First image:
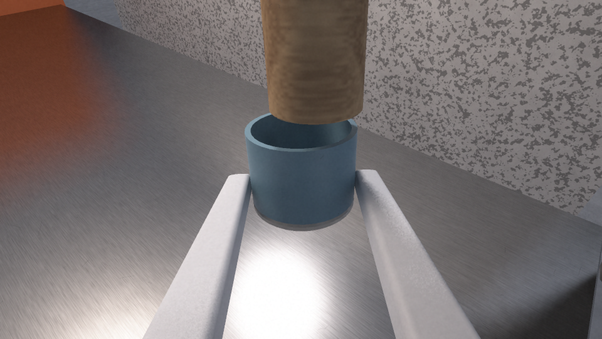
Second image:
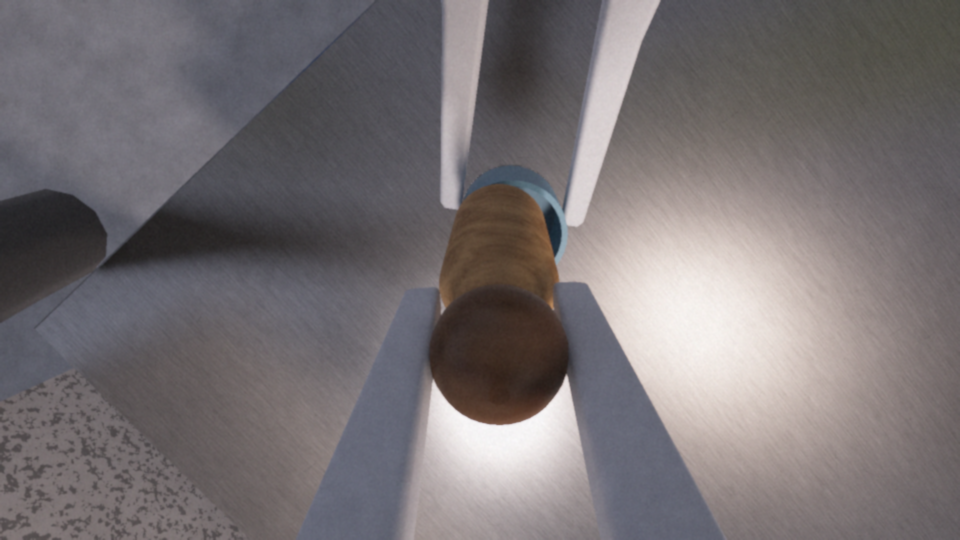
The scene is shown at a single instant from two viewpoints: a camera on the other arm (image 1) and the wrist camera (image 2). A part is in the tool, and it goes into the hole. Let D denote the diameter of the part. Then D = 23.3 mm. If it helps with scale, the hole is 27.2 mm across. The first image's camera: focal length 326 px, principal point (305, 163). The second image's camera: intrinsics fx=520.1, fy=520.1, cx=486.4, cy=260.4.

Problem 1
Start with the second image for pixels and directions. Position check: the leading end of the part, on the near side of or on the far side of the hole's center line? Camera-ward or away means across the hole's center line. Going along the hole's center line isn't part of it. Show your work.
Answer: The second image: leading end at (499, 228), hole at (511, 235)
The first image: leading end at (315, 108), hole at (301, 126)
Let g be the gap along the axis, d the offset away from the second image's camera, and s the offset to the right in the second image
s ≈ -3.1 mm
In the second image it looks -2.2 mm out along the axis: 0.31 g + 0.95 d + 0.03 s = -2.2
In the first image it looks 4.3 mm out along the axis: 0.93 g + 0.37 d - 0.07 s = 4.3
Solving: g = 6.1 mm, d = -4.2 mm
Answer: Near side
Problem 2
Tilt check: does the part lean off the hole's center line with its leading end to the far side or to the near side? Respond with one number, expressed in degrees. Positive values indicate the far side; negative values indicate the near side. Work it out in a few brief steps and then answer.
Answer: Leading end at (499, 228)
50 mm back along its center line: (498, 322)
If it were straight, that would be at (499, 316)
The difference has a component of 6.8 px to the far side
At about 5.37 px/mm, that's 6.8 / 5.37 = 1.3 mm
Its back end leans asin(1.3 / 50) = 1° that way, so its leading end points to the near side
Answer: -1
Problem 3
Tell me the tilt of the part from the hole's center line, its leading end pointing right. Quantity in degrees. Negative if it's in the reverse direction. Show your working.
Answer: Leading end at (499, 228)
50 mm back along its center line: (498, 322)
If it were straight, that would be at (499, 316)
The difference has a component of 0.7 px left
At about 5.99 px/mm, that's 0.7 / 5.99 = 0.1 mm
Its back end leans asin(0.1 / 50) = 0° that way
Answer: 0
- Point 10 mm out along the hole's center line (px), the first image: (299, 90)
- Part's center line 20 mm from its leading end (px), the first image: (314, 22)
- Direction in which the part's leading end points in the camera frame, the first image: [0.03, 0.89, 0.46]
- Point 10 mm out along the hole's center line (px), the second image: (512, 247)
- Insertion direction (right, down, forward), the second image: [0.02, -0.35, 0.94]
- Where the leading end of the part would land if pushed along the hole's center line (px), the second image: (499, 221)
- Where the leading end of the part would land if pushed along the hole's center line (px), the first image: (316, 131)
